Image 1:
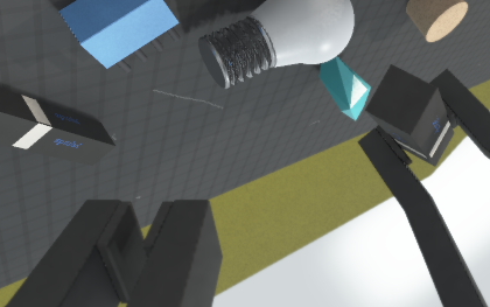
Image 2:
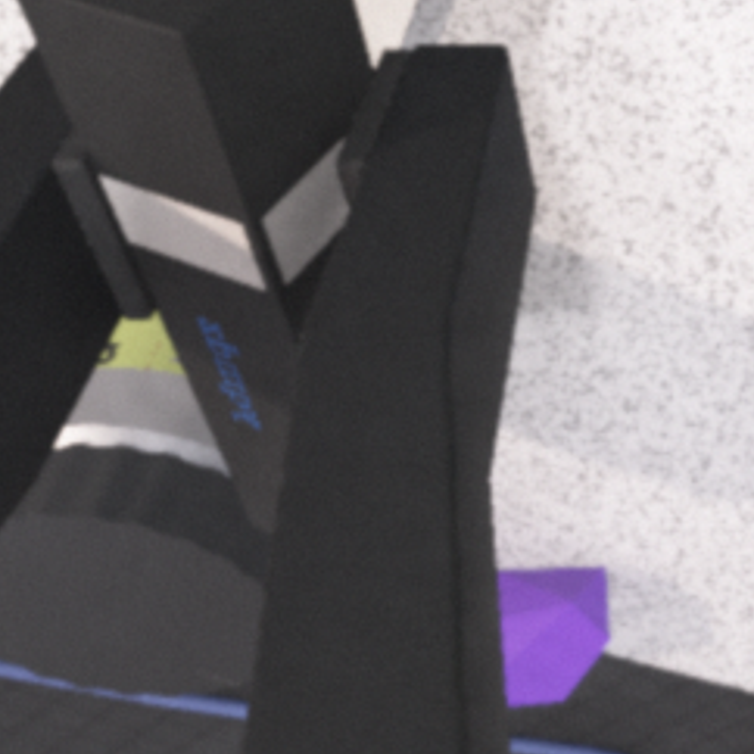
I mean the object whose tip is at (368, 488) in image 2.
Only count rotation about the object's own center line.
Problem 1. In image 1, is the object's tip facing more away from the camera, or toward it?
toward
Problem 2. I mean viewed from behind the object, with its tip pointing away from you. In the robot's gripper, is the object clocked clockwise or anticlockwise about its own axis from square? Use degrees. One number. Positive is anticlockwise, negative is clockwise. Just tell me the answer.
-22
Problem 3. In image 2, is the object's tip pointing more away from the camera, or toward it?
away
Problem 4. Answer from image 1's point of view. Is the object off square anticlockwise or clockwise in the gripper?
anticlockwise
